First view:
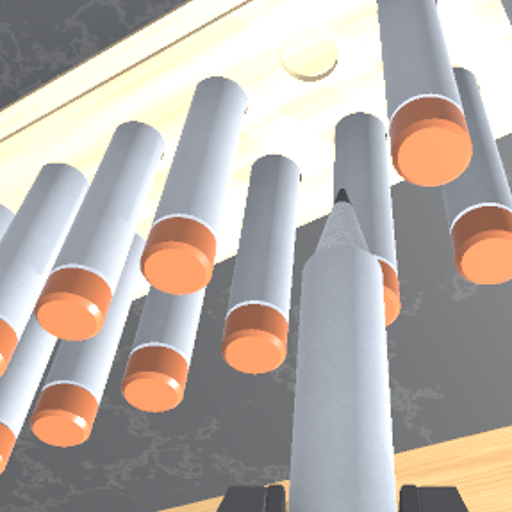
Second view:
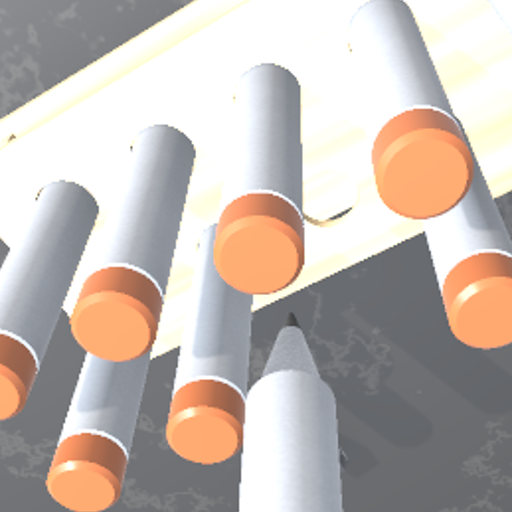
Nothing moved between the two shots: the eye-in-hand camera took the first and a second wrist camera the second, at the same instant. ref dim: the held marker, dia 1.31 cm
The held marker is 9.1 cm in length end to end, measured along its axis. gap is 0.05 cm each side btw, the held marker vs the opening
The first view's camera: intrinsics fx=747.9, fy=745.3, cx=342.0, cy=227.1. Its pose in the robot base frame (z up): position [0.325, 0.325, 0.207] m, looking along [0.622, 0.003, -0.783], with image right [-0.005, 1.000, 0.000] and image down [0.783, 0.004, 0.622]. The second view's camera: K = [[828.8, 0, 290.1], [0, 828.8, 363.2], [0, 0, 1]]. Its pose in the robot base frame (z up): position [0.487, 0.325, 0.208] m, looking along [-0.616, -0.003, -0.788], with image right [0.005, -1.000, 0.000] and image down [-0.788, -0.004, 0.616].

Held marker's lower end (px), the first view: [342, 191]
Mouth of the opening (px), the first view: [308, 55]
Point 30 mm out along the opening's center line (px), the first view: [303, 119]
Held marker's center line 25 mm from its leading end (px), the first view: [342, 282]
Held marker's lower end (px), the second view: [290, 315]
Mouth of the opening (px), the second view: [327, 198]
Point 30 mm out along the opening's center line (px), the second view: [332, 271]
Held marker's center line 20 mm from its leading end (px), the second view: [290, 390]
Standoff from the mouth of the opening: 50.3 mm
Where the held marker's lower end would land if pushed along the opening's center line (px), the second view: [290, 183]
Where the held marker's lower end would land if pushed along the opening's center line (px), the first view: [342, 69]
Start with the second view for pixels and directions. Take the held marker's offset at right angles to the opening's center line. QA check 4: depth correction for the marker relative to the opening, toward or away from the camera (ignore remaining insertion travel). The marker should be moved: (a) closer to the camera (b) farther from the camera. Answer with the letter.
b
